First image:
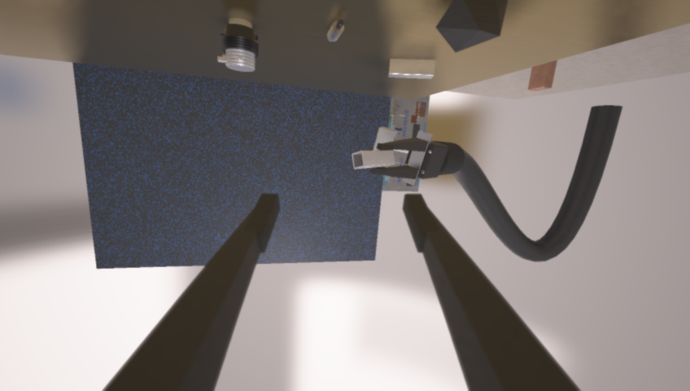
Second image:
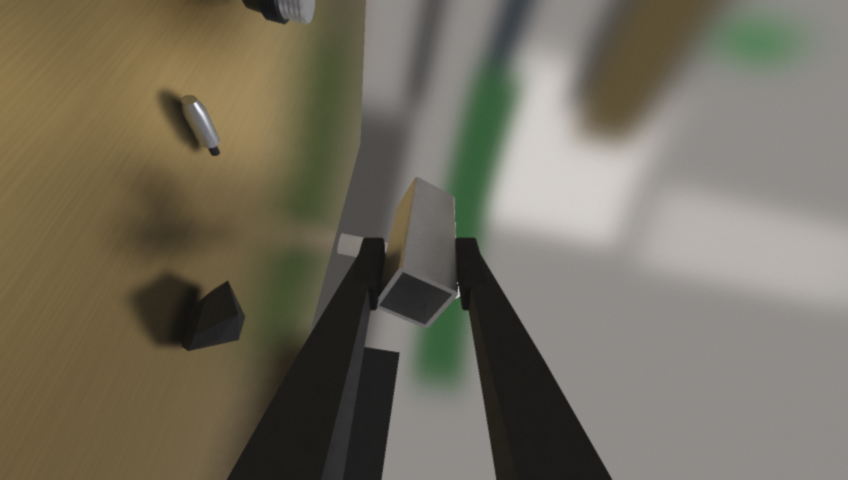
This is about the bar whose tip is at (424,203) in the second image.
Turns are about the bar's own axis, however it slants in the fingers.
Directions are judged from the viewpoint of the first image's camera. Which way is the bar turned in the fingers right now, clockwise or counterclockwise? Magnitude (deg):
29° counterclockwise

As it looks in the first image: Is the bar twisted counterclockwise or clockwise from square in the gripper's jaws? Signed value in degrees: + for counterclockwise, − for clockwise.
+29
